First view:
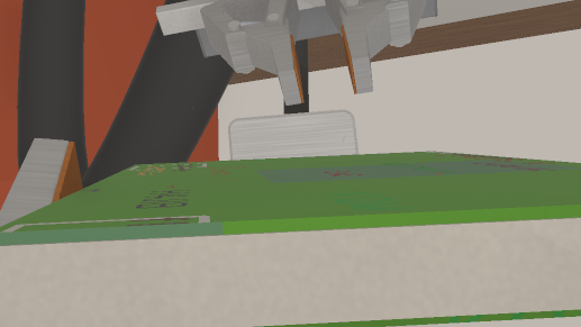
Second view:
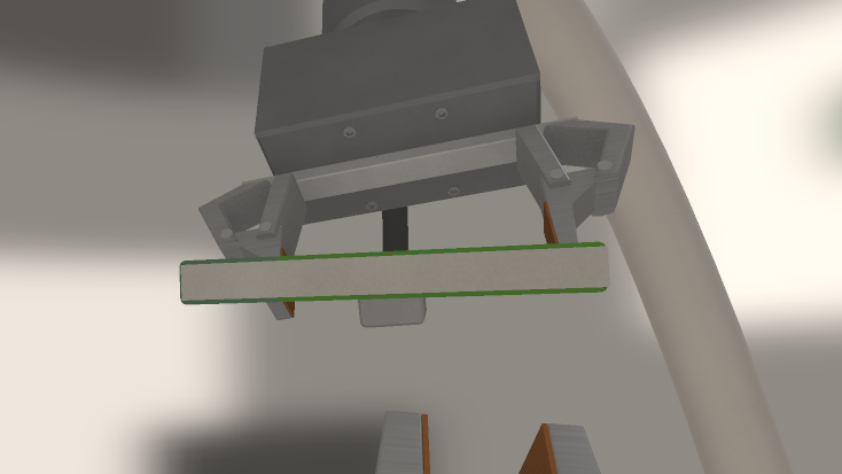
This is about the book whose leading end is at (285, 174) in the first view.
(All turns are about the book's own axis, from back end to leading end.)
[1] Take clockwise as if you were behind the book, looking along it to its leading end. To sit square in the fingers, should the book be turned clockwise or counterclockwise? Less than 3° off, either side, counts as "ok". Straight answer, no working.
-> clockwise
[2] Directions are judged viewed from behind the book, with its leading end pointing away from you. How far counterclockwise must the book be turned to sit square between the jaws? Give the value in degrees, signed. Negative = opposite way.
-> -6.9
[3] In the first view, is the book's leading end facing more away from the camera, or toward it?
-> away
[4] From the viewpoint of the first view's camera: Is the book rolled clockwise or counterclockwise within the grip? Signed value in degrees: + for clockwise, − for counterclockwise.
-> -6.9
